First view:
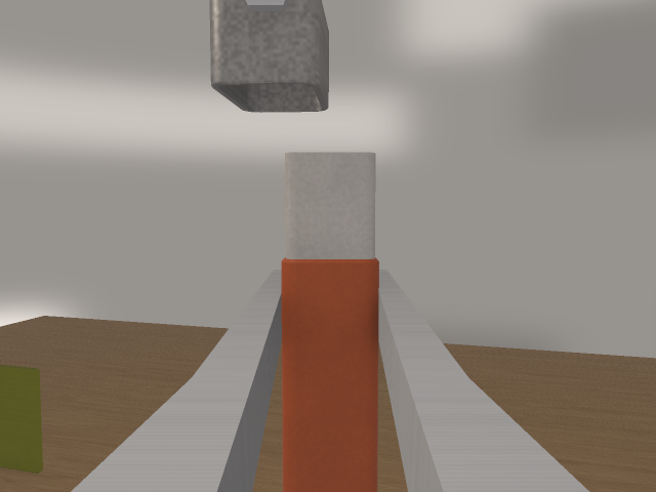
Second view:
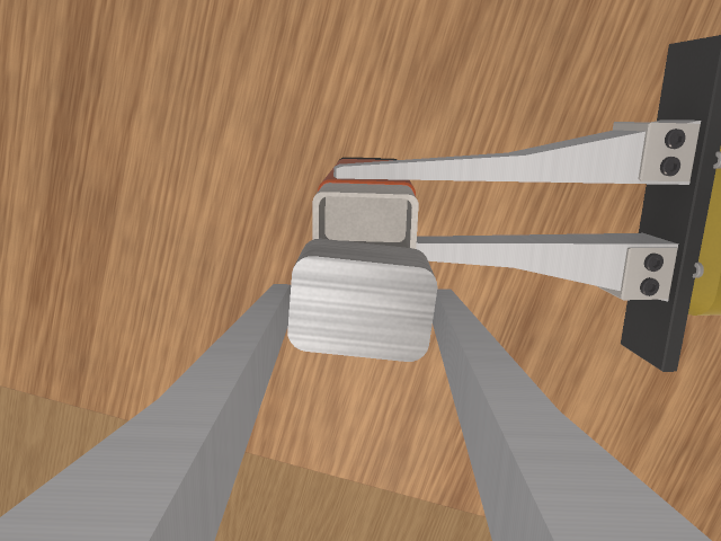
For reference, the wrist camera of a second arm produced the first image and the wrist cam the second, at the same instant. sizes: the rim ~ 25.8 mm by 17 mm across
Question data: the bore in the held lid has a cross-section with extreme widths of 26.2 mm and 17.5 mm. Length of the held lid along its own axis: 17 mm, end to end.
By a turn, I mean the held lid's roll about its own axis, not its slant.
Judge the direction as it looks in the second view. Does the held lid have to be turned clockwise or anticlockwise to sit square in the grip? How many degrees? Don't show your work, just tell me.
4° anticlockwise
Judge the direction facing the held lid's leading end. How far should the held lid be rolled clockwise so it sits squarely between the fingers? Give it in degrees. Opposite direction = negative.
4
